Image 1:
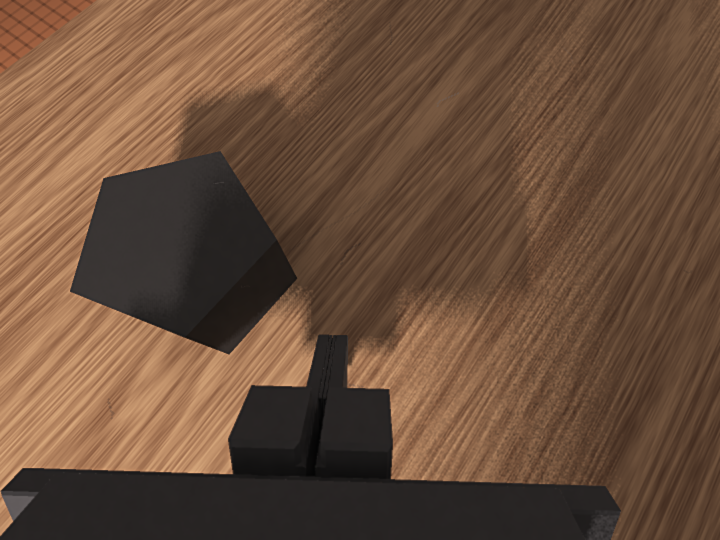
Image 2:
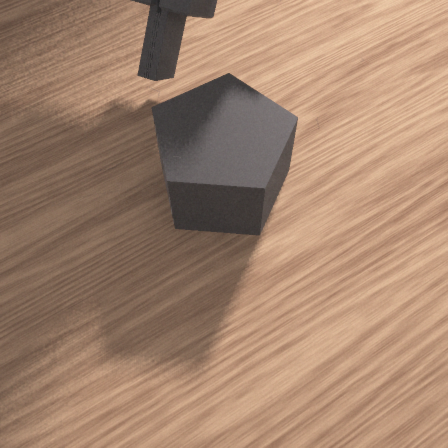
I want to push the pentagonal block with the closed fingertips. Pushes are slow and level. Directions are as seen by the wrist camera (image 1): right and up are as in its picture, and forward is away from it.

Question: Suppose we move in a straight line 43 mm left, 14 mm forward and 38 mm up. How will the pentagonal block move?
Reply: It slides, and turns counterclockwise by about 30° (seen from above).
